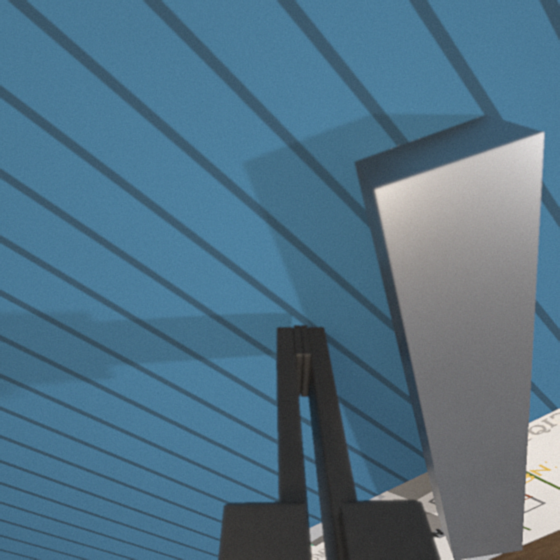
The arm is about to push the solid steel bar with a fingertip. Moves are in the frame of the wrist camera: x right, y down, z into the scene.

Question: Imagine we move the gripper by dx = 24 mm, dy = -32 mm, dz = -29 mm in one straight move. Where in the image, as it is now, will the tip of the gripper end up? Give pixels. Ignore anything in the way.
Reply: (391, 251)

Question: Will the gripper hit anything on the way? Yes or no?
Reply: Yes

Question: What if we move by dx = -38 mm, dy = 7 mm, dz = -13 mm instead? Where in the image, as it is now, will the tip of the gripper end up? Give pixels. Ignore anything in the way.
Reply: (185, 374)
